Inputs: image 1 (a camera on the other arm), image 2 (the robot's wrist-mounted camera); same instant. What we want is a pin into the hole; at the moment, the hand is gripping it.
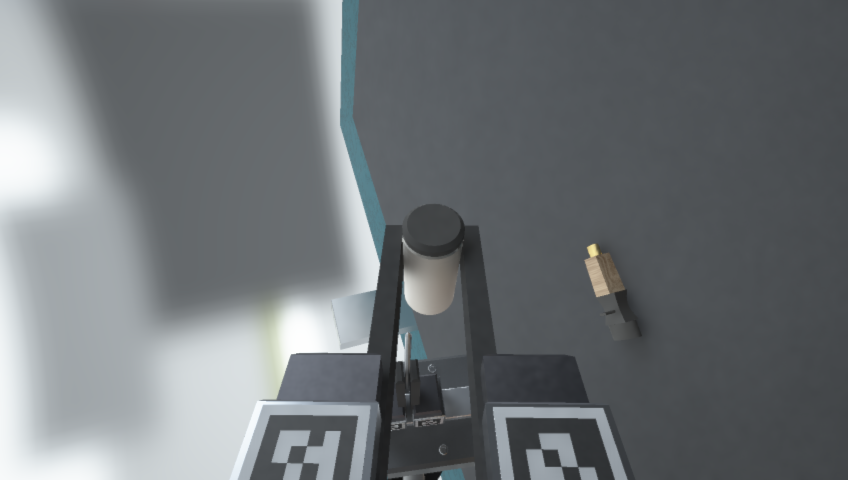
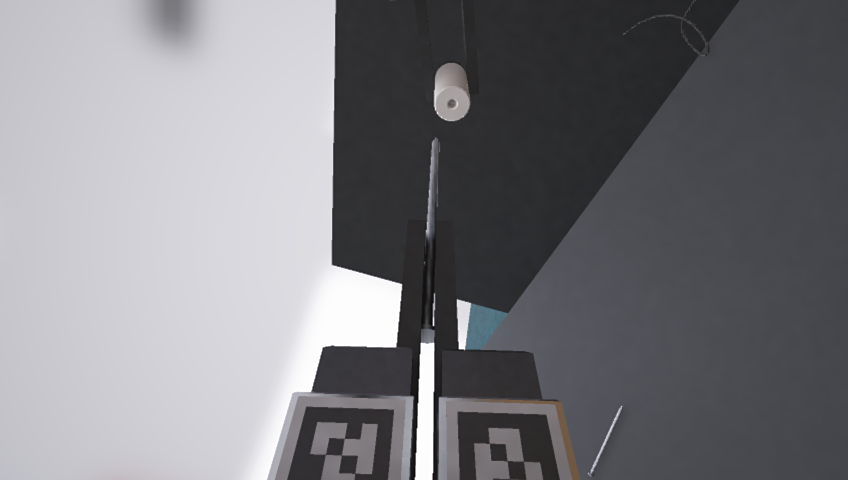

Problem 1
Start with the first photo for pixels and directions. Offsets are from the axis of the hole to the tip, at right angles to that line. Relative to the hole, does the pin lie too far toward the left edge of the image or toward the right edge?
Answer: It lies too far toward the left edge.
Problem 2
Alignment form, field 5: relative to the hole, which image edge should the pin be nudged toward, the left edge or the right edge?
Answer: Right edge
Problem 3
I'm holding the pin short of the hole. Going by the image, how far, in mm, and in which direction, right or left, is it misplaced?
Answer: 6 mm, left
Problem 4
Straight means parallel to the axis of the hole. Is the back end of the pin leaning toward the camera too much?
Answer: No
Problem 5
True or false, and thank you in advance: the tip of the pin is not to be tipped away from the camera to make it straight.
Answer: False
